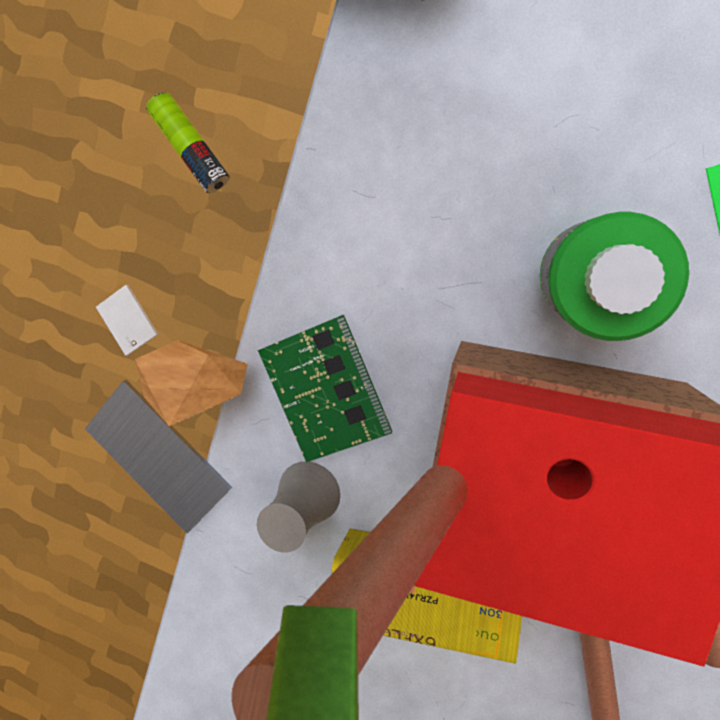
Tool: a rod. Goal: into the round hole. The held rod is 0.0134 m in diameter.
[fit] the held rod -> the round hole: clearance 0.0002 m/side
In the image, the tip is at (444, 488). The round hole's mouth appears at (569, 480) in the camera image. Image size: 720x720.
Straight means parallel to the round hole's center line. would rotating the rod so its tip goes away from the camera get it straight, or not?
no
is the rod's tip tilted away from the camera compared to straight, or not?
yes
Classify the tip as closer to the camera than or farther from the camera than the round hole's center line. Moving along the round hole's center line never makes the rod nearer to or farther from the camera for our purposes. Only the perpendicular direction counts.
Closer
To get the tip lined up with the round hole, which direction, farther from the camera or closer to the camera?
Farther
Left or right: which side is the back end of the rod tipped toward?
Left
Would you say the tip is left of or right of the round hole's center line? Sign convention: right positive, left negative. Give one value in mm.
-36
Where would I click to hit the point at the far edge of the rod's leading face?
(445, 511)
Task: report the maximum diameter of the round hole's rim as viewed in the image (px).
46
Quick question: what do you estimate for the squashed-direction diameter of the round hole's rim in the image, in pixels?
40
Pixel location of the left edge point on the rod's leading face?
(420, 487)
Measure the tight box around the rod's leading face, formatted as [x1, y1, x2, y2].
[421, 465, 467, 511]
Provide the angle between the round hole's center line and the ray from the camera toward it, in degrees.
23.2
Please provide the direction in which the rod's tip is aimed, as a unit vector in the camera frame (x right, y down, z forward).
[0.39, -0.12, 0.91]
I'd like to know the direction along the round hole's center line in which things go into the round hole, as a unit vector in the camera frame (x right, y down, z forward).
[0.23, -0.18, 0.95]
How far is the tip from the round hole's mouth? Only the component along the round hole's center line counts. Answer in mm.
33 mm
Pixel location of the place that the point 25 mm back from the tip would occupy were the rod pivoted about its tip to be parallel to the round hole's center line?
(434, 531)
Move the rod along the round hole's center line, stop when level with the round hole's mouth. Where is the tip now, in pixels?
(452, 449)
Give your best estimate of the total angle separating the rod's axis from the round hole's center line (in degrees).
10.0
